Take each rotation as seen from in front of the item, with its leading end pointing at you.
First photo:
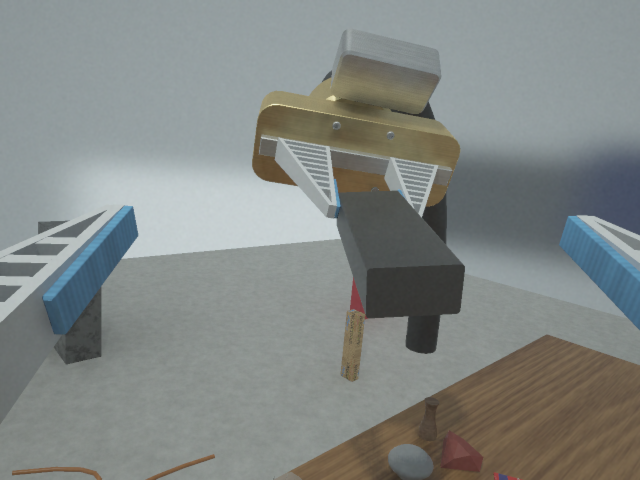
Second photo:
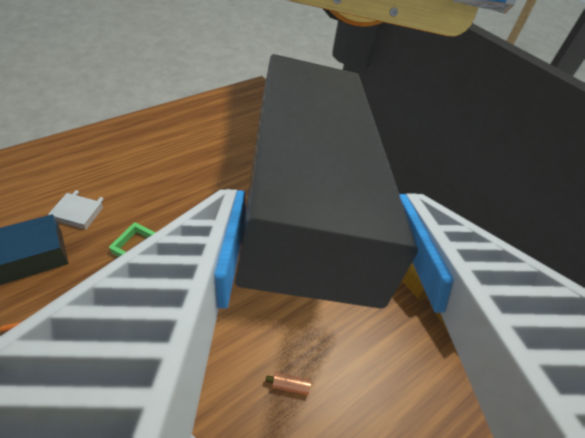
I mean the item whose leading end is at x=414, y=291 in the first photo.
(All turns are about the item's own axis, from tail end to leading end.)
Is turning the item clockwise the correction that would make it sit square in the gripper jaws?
yes
